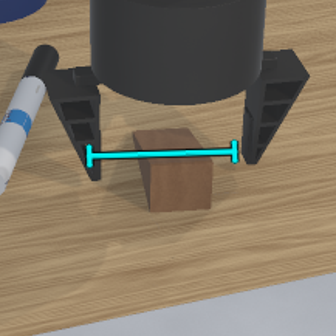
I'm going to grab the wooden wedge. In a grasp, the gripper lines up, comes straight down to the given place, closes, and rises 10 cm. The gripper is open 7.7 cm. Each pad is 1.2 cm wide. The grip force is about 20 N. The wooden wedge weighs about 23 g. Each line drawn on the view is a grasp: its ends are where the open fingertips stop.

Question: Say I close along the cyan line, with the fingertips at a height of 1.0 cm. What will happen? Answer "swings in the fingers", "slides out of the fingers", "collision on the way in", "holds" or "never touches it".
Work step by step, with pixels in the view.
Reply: Open fingertips: (89, 156) and (234, 151)
Way in: clear.
The fingers overlap it by 0.8 cm from their tips.
Width at the pads: 3.1 cm
Once gripped, the pads press on it head-on.
Weight: about 23 g
Center of mass: (173, 165), 1.1 cm horizontally from the middle of where it's gripped
The pads can hold that.
Answer: holds
